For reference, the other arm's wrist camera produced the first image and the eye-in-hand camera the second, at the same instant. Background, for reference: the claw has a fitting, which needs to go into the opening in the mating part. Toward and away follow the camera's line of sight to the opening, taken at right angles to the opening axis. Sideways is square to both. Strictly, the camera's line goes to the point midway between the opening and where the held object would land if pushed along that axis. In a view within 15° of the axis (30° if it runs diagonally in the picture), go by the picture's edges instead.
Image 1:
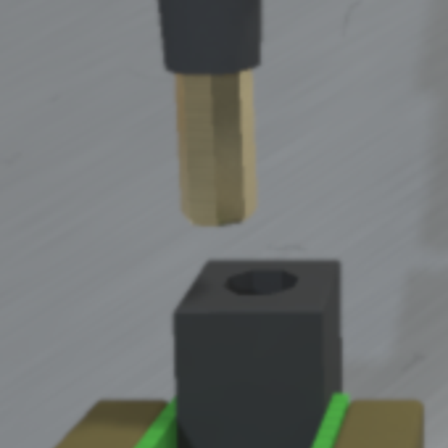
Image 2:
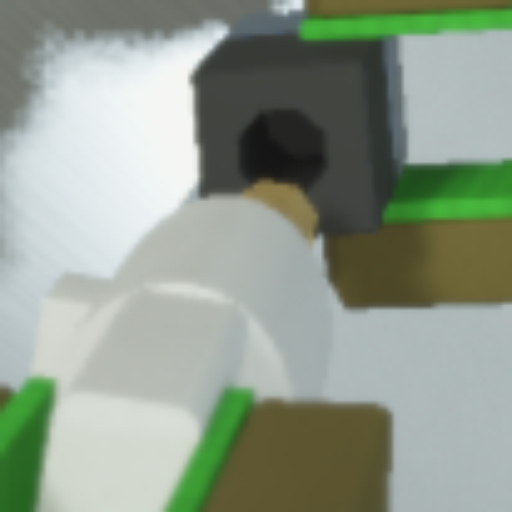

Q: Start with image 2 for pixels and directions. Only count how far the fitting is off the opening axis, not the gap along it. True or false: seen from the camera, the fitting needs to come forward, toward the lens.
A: True
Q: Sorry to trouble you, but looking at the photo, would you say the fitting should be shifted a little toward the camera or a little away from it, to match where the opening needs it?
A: toward
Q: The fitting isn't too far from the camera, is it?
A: Yes, it is.
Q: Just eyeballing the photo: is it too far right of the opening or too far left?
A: It's too far right.
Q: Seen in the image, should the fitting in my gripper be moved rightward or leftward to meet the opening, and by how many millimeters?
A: Leftward, 2 mm
